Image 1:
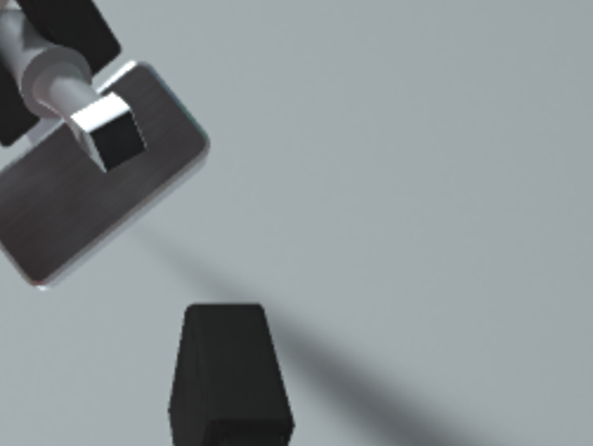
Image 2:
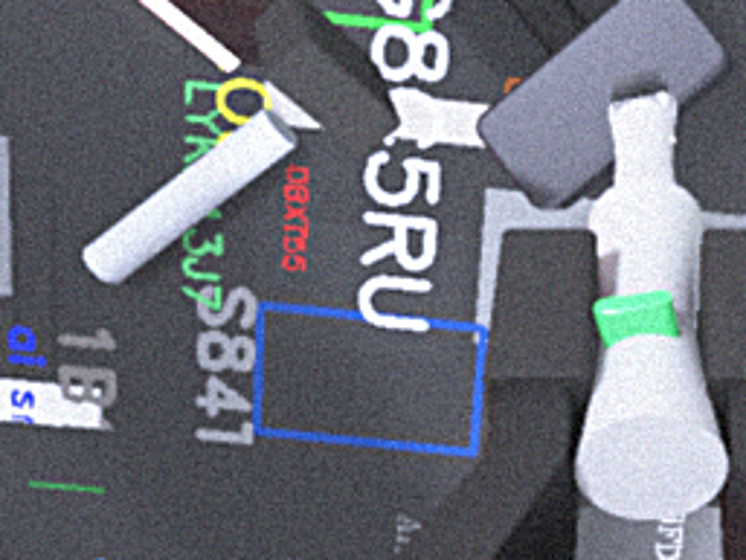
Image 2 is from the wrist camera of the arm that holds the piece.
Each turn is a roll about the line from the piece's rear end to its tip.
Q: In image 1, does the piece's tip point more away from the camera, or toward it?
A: Toward
